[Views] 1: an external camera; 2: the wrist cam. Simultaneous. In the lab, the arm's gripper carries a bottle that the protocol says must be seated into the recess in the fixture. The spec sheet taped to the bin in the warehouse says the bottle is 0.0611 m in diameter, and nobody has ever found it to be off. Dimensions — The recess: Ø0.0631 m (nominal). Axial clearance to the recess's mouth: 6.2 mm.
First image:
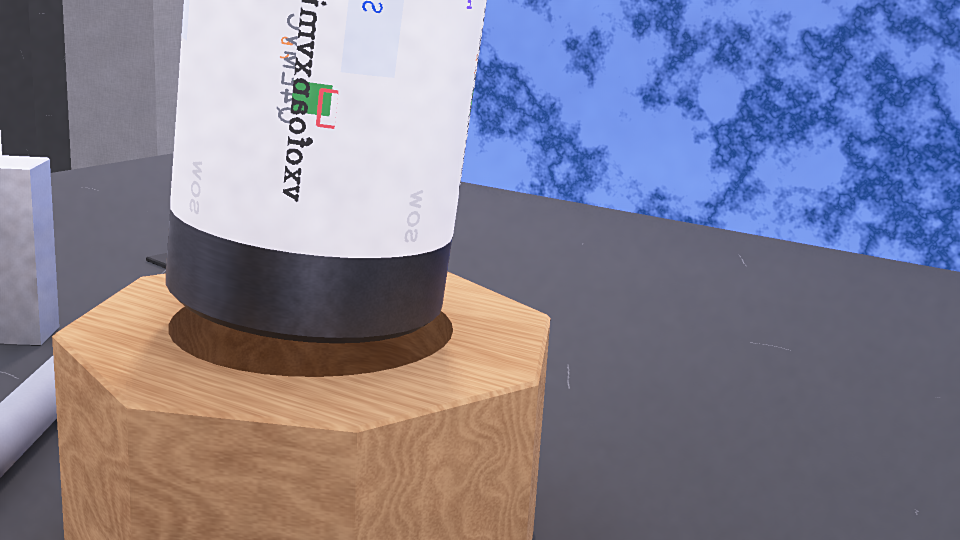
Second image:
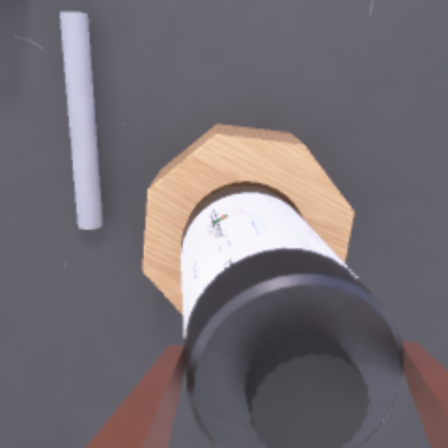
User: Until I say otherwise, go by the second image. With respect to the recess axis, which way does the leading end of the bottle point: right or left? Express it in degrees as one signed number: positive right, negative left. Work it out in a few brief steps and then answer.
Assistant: Leading end at x=242, y=246
50 mm back along its center line: x=258, y=282
If it were straight, that would be at x=247, y=284
The difference has a component of 10.9 px right
At about 2.47 px/mm, that's 10.9 / 2.47 = 4.4 mm
Its rear end leans asin(4.4 / 50) = 5° that way, so its leading end points left
Answer: -5
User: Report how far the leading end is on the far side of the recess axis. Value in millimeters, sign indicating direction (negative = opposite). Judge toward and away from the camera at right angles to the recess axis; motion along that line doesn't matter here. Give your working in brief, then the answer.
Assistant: The second image: leading end at x=242, y=246, recess at x=245, y=242
The first image: leading end at x=306, y=296, recess at x=313, y=323
Let g be the gap along the axis, d the offset away from the second image's camera, and s the offset to the right in the second image
s ≈ -1.7 mm
In the second image it looks 1.4 mm out along the axis: 0.3 g + 0.95 d + 0.01 s = 1.4
In the first image it looks 6.0 mm out along the axis: 0.94 g - 0.34 d - 0.01 s = 6.0
Solving: g = 6.2 mm, d = -0.5 mm
Answer: -0.5
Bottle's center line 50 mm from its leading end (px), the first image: x=330, y=73
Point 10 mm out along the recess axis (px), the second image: x=246, y=248
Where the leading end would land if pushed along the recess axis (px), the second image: x=242, y=242
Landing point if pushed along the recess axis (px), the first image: x=305, y=322
